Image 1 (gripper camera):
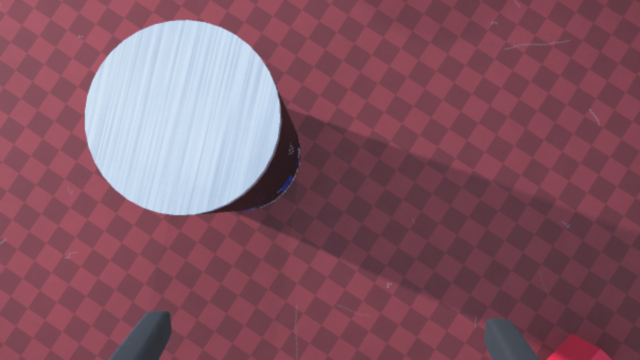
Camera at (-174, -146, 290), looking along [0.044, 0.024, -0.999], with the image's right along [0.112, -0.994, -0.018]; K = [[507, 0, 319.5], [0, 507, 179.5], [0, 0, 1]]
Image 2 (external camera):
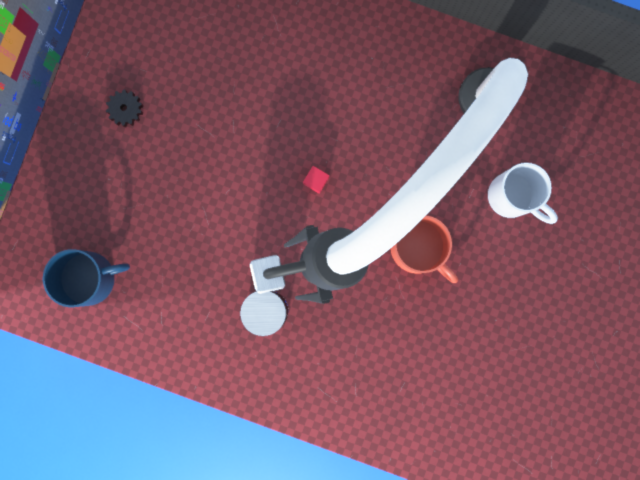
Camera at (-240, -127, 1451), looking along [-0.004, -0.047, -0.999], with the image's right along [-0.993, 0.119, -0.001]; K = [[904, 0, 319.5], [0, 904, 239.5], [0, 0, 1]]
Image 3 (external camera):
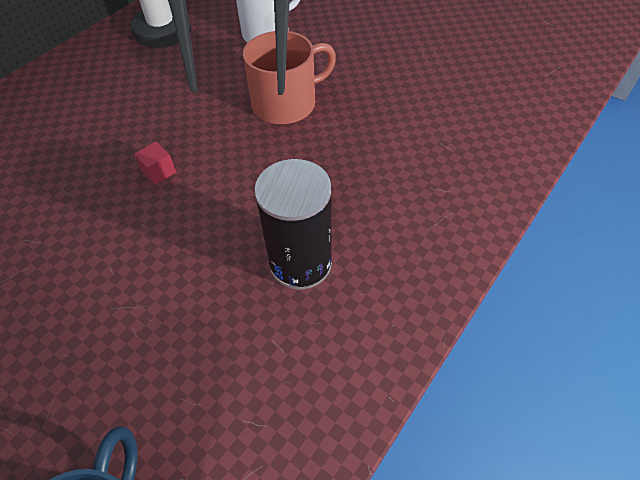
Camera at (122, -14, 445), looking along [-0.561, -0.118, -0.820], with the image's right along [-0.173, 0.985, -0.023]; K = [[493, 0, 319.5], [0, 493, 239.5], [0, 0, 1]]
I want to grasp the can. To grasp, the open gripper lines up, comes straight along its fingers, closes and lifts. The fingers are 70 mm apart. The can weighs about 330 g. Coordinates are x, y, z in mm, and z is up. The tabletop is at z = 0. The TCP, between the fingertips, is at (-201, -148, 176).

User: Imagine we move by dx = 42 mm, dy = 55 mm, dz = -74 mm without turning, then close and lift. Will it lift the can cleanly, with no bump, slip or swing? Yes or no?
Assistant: Yes
